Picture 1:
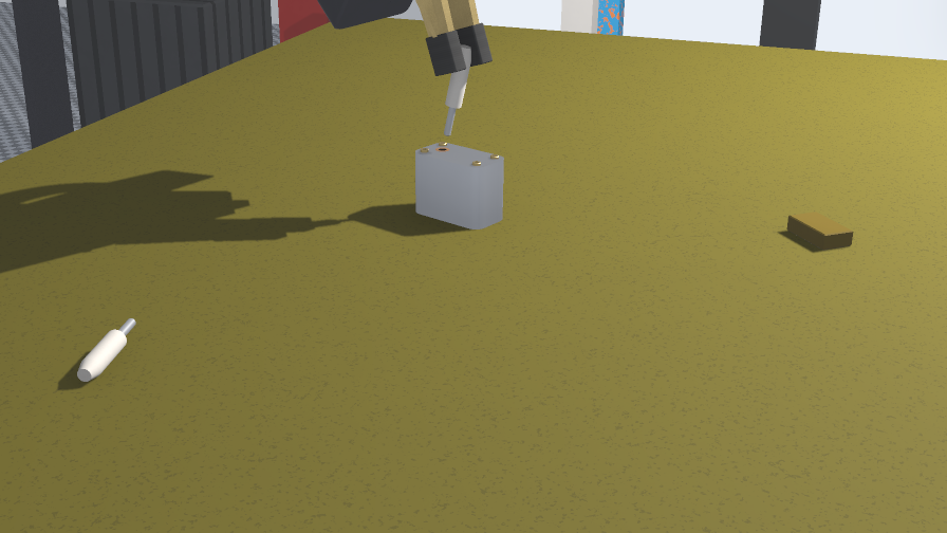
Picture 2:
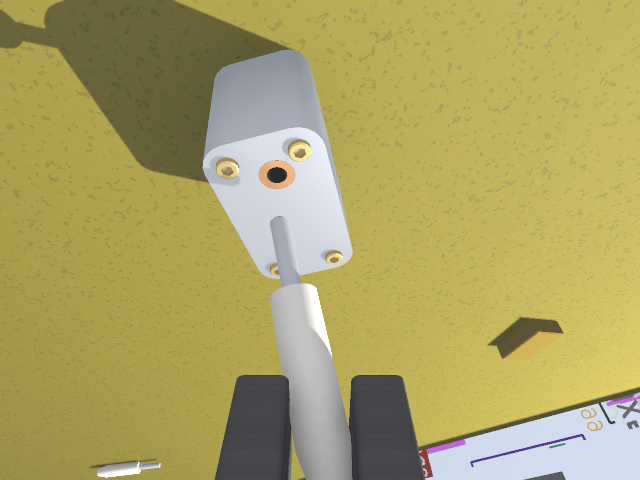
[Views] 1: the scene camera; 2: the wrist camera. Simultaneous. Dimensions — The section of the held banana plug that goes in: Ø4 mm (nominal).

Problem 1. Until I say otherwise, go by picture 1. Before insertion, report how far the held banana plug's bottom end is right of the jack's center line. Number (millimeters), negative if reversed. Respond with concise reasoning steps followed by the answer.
Tip at [446, 135], jack at [442, 149]
Gap along the axis ≈ 9.6 mm
Pushed straight in, it lands at [446, 151]
Its miss has a component of 4.4 px right
Scale that way ≈ 1.76 px/mm
Offset = 4.4 / 1.76 = 2.5 mm
=> 2.5
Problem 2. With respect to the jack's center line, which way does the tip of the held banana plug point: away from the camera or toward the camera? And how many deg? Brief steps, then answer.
If it were straight, the held banana plug would be seen about 74° from end-on
It's seen about 70° from end-on
Its back end leans 74 - 70 = 4° toward the camera, so its tip points away from the camera
=> away, 4 deg
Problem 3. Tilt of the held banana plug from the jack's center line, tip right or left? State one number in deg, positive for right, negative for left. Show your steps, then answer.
Tip at [446, 135]
50 mm back along its center line: [464, 50]
If it were straight, that would be at [447, 46]
The difference has a component of 17.7 px right
At about 1.83 px/mm, that's 17.7 / 1.83 = 9.7 mm
Its back end leans asin(9.7 / 50) = 11° that way, so its tip points left
=> -11
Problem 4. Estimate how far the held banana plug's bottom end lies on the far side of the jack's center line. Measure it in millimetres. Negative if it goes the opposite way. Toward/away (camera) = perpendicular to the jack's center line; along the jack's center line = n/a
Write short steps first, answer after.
Picture 1: tip at [446, 135], jack at [442, 149]
Picture 2: tip at [278, 219], jack at [277, 175]
Let g be the gap along the axis, d the offset away from picture 1's camera, and s the offset to the right in picture 1
s ≈ 2.5 mm
In picture 1 it looks 8.1 mm out along the axis: 0.96 g + 0.29 d = 8.1
In picture 2 it looks 9.6 mm out along the axis: 0.63 g - 0.63 d + 0.45 s = 9.6
Solving: g = 9.6 mm, d = -3.9 mm
=> -3.9
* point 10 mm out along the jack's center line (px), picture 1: [442, 132]
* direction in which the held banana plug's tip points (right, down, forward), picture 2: [-0.21, -0.83, 0.51]
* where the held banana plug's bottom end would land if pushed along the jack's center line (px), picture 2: [277, 190]
